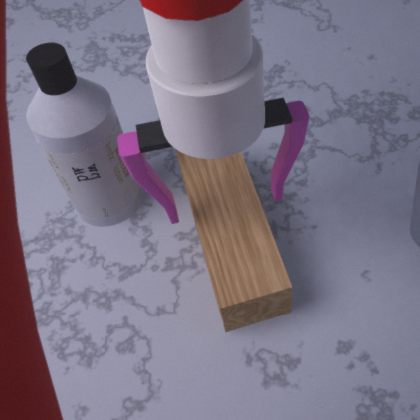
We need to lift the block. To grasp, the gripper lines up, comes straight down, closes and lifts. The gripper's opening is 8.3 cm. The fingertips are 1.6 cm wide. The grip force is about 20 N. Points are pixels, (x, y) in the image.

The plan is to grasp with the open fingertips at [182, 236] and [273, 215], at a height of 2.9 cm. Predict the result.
It's held firmly, and lifts cleanly.
